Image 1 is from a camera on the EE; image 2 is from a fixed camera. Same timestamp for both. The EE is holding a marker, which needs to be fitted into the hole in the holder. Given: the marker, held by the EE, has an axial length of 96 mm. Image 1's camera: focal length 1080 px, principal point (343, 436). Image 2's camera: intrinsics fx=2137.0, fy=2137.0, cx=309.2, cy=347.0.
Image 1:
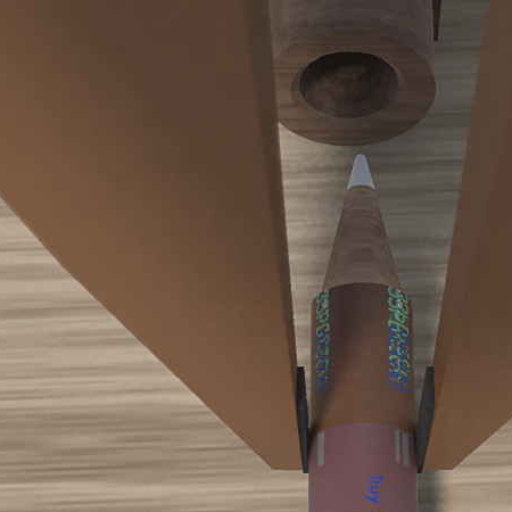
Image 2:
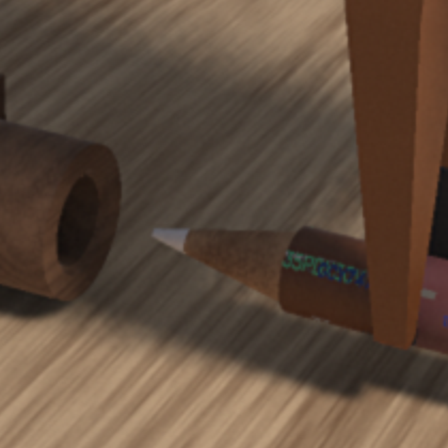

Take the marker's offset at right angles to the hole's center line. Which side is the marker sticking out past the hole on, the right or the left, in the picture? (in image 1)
right
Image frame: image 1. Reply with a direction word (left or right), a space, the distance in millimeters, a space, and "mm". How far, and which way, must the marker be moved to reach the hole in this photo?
left 2 mm
